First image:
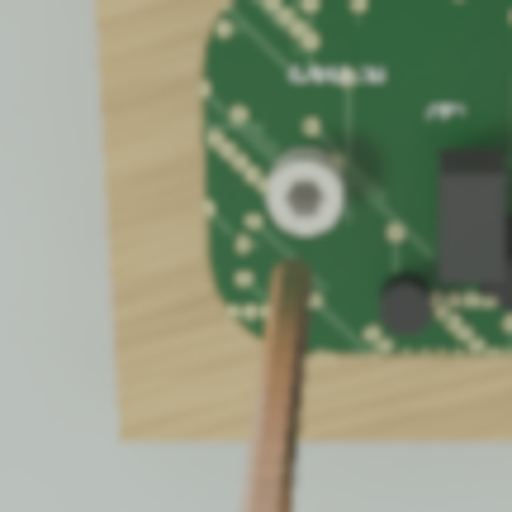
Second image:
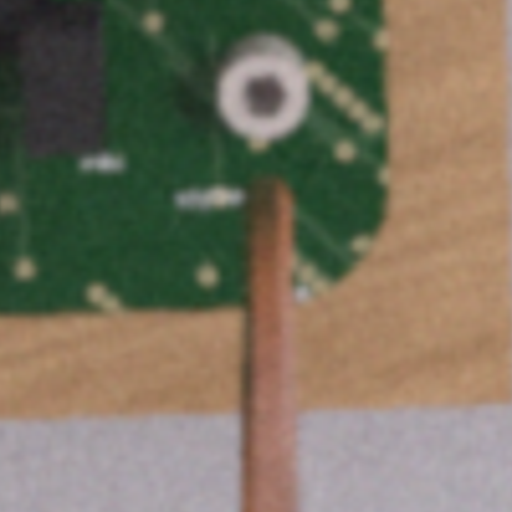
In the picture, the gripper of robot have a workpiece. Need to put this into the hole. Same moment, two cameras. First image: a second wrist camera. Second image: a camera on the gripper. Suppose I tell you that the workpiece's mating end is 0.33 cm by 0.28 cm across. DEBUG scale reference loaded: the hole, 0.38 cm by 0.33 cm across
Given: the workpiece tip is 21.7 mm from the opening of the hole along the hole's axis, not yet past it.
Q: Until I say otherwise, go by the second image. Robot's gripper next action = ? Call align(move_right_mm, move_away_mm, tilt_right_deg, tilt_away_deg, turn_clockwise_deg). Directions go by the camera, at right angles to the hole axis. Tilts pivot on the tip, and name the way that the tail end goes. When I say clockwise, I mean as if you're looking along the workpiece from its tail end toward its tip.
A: align(-0.2, -0.1, 0, 0, 0)
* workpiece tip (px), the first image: (293,274)
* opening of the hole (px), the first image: (305,198)
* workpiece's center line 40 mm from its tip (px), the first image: (271,472)
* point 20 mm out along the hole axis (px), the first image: (296,269)
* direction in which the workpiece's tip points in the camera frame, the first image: [0.00, -0.44, 0.90]
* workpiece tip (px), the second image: (266,194)
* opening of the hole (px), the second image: (263,96)
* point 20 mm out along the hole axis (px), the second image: (264,185)
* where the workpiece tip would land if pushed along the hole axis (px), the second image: (265,98)
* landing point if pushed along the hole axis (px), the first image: (303,197)
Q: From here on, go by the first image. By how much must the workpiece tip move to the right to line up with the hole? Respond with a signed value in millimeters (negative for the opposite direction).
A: 0.2
